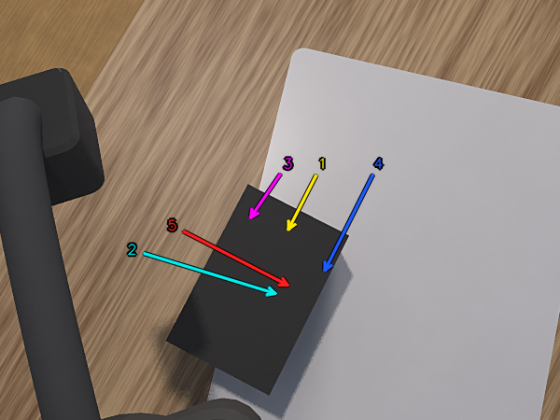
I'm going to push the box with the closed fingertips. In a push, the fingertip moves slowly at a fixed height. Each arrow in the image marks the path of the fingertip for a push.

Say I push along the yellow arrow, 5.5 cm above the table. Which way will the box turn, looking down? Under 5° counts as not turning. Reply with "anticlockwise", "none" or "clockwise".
none
